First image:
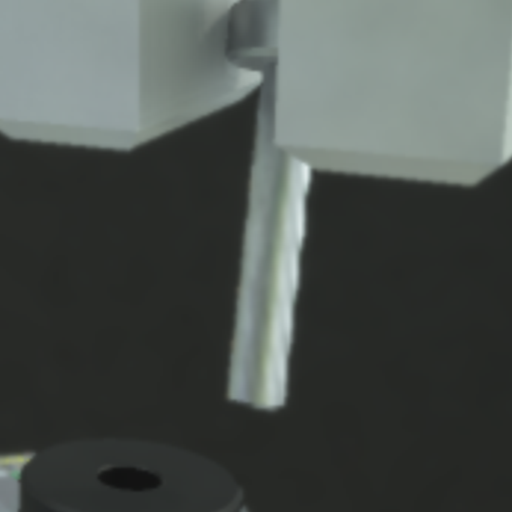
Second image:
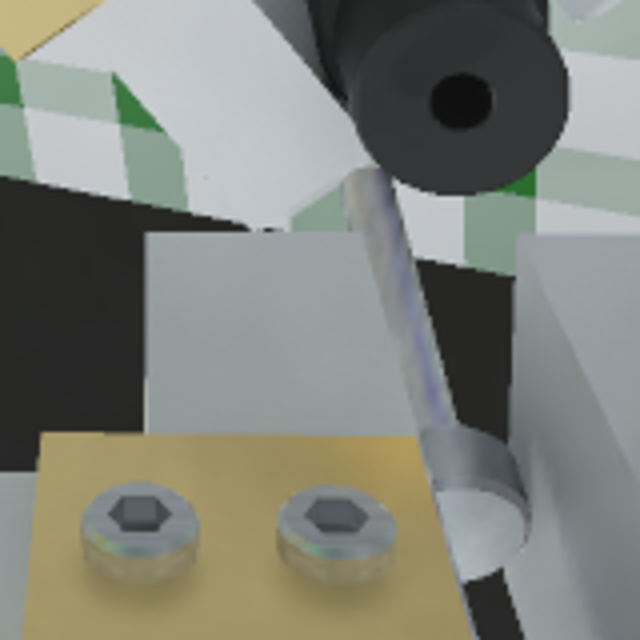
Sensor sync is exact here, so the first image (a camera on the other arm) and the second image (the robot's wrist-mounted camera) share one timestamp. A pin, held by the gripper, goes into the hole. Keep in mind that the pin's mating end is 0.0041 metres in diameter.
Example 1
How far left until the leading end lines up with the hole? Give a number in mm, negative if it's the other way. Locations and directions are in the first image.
9
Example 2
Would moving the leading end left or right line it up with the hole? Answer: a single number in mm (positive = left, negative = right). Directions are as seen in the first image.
9
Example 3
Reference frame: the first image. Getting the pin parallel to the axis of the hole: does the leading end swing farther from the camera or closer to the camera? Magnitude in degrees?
12.8° farther
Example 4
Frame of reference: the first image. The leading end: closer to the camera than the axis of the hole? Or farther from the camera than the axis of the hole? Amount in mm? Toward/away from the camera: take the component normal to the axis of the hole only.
1 mm closer
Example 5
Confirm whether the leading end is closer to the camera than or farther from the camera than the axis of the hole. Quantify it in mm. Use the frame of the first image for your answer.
1 mm closer
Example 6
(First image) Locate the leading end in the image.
(254, 405)
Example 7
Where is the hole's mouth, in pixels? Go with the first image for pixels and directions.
(129, 476)
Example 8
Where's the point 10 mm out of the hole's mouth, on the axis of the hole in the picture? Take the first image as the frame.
(136, 353)
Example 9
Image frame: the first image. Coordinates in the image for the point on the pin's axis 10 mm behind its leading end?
(269, 271)
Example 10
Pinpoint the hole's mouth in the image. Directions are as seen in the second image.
(462, 103)
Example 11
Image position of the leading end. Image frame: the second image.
(365, 183)
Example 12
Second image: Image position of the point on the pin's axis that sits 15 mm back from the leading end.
(404, 341)
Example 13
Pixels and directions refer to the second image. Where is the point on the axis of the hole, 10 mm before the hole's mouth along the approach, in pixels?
(487, 169)
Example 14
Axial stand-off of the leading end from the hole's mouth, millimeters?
7 mm
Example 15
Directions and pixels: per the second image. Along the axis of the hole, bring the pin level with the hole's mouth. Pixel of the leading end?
(353, 137)
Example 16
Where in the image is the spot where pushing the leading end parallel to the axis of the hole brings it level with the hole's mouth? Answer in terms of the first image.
(247, 492)
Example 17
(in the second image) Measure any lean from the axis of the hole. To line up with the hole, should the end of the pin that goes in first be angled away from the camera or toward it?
away
